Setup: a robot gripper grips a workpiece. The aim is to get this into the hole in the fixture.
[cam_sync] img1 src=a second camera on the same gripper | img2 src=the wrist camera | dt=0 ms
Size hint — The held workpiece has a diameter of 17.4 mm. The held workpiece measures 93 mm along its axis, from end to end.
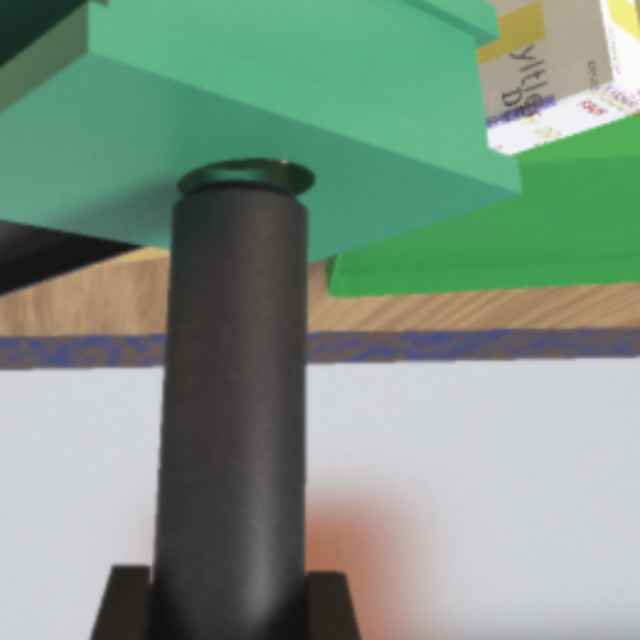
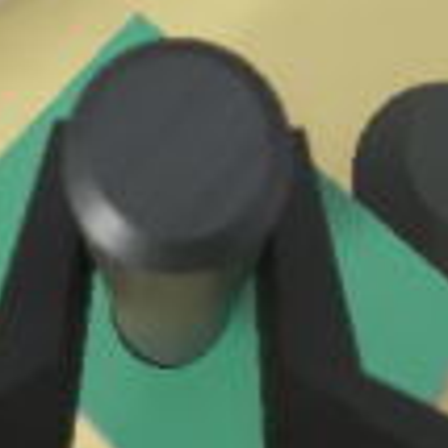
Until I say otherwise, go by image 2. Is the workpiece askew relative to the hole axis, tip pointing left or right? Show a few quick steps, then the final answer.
Tip at [173, 298]
50 mm back along its center line: [175, 240]
If it were straight, that would be at [138, 239]
The difference has a component of 36.8 px right
At about 9.26 px/mm, that's 36.8 / 9.26 = 4.0 mm
Its tail end leans asin(4.0 / 50) = 5° that way, so its tip points left
=> left
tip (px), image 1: [241, 197]
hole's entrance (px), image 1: [246, 184]
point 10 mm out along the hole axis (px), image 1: [250, 259]
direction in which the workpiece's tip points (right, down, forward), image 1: [0.03, -0.95, 0.30]
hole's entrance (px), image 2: [168, 300]
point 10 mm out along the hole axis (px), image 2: [163, 291]
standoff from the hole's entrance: 1.8 mm
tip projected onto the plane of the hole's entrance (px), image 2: [174, 299]
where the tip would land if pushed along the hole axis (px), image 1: [240, 184]
